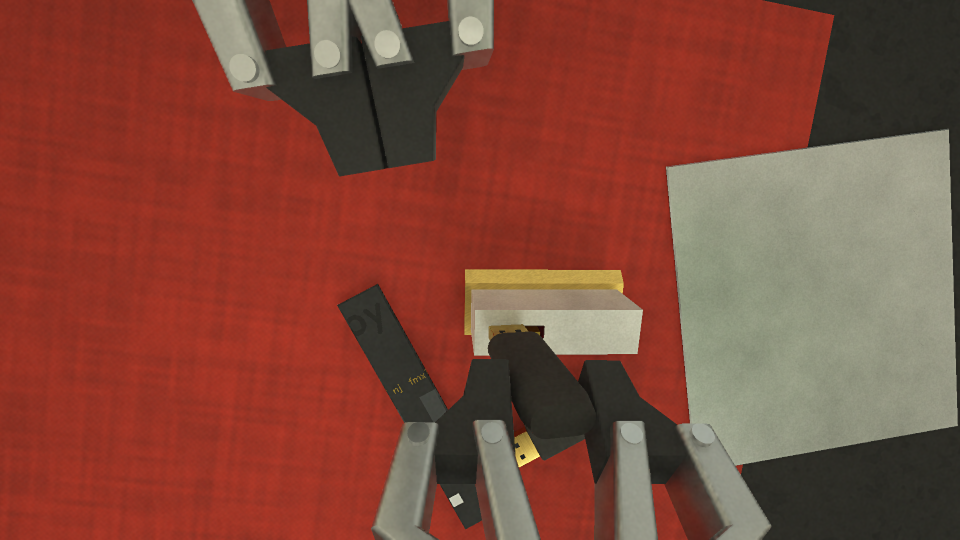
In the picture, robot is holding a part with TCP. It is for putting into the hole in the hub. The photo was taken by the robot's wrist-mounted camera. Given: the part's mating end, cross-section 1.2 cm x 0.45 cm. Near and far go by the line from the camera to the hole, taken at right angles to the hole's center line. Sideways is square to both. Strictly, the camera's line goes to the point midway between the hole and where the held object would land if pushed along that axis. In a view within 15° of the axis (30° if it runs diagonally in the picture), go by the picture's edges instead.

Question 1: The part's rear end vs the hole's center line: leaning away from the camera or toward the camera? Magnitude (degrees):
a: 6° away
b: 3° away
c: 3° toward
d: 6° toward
b
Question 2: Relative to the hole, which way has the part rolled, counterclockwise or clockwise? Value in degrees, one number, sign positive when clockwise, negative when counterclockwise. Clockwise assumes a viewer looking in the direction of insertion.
0
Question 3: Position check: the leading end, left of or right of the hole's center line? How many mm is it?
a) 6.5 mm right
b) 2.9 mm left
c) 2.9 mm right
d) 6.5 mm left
d
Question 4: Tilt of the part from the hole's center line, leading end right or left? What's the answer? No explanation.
left
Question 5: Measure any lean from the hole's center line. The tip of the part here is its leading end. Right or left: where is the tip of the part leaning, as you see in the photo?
left
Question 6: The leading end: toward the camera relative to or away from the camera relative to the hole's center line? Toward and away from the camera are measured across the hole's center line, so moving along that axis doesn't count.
toward
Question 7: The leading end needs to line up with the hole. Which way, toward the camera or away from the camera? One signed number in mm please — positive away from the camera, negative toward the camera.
+4.0
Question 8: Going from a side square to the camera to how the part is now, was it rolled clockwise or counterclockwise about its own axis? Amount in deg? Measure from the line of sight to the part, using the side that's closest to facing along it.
clockwise, 33°
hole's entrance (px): [526, 332]
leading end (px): [505, 330]
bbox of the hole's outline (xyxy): [508, 325, 544, 338]
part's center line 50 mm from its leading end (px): [560, 415]
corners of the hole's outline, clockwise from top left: [509, 325], [544, 325], [544, 338], [508, 338]
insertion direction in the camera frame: [-0.07, -0.25, 0.97]
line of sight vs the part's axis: 27°
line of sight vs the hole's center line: 25°
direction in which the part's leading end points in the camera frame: [-0.19, -0.25, 0.95]
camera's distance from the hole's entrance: 15.0 cm
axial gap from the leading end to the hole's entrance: 1.7 mm
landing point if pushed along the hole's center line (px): [505, 329]
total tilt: 7°
